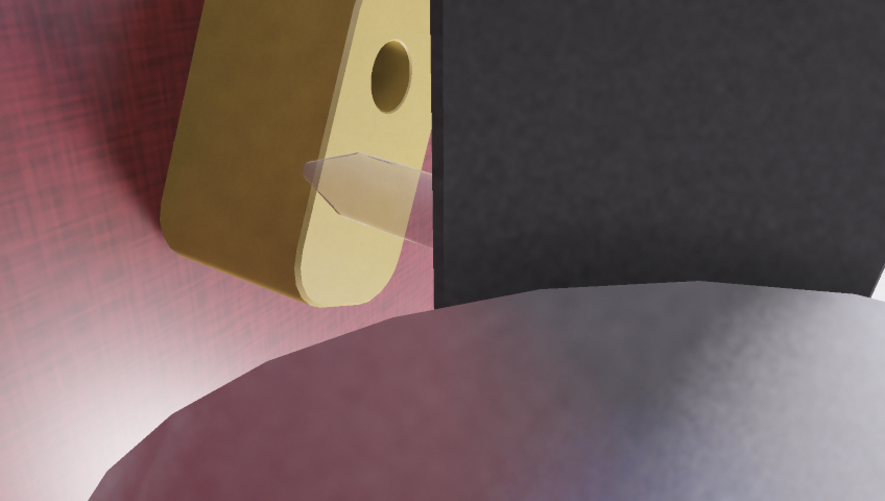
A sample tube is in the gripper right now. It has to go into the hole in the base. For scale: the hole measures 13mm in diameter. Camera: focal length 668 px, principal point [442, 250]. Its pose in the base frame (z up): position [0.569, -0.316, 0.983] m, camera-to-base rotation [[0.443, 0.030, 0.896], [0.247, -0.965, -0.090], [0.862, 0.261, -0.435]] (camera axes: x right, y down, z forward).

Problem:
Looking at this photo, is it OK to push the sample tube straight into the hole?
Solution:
Not yet. Tilt the sample tube's tail end 3° toward the top of the picture, pivoting on its tip. Shift the sample tube 18.3 mm toward the top of the picture and 22.6 mm away from the viewer. Then guide it straight in.

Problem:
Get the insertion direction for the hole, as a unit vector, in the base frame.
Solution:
[0.00, 0.00, -1.00]

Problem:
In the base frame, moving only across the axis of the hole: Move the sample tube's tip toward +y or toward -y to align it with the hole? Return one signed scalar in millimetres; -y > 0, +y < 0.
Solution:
-20.1

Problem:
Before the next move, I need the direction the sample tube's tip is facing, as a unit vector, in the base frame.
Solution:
[0.00, 0.05, -1.00]

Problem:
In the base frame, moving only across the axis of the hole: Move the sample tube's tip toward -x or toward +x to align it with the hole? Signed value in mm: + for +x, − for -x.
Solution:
21.0

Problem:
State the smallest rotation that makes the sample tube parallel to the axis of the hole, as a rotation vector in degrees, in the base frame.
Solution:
[-3, 0, 0]

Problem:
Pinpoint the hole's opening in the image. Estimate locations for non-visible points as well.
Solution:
[392, 77]

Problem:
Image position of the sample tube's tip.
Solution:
[307, 169]

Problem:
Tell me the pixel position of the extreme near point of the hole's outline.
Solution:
[373, 70]

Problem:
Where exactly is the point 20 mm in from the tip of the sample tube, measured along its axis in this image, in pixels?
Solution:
[411, 204]

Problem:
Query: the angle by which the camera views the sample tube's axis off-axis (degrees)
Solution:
51°

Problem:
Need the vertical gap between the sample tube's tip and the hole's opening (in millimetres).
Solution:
2.5 mm

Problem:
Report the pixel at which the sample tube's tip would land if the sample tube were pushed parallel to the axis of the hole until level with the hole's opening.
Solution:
[295, 166]
